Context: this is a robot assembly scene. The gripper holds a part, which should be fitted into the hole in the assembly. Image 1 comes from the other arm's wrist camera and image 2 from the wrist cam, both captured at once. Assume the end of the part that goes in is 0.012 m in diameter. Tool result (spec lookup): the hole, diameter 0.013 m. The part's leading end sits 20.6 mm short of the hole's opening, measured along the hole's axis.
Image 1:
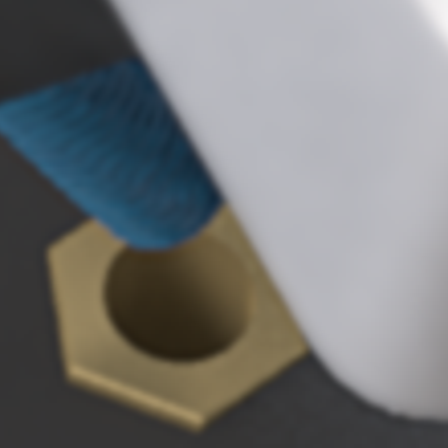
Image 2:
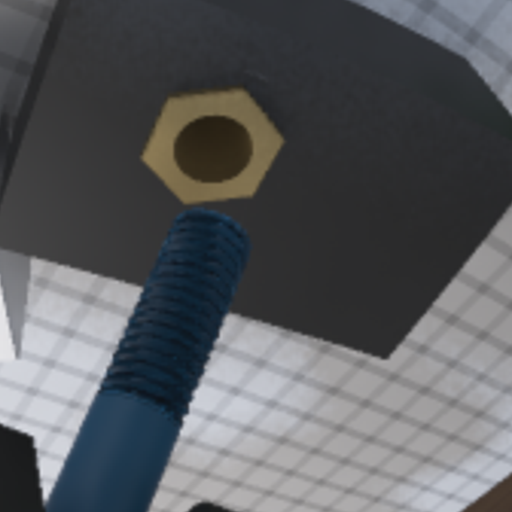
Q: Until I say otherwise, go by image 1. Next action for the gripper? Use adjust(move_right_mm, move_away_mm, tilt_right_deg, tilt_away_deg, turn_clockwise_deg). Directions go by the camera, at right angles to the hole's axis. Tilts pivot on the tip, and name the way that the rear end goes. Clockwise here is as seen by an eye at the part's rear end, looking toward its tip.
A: adjust(2.4, 0.9, 27, 7, 0)
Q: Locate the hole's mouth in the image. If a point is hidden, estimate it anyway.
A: [178, 294]
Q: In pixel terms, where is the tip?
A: [166, 182]
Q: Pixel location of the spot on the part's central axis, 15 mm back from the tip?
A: [86, 102]
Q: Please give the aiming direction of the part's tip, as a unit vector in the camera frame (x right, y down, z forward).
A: [0.49, 0.43, 0.76]
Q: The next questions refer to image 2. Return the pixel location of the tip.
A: [213, 235]
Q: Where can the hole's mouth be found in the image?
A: [213, 150]
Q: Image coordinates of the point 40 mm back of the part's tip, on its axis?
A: [104, 491]
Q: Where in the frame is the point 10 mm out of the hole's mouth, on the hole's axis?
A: [219, 184]
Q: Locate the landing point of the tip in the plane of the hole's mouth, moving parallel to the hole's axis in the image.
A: [201, 158]
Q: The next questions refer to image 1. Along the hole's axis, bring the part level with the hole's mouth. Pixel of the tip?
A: [148, 298]
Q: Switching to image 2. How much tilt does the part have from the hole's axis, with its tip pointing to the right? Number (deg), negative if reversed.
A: 25
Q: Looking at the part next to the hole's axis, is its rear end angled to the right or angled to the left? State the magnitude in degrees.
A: left, 25°
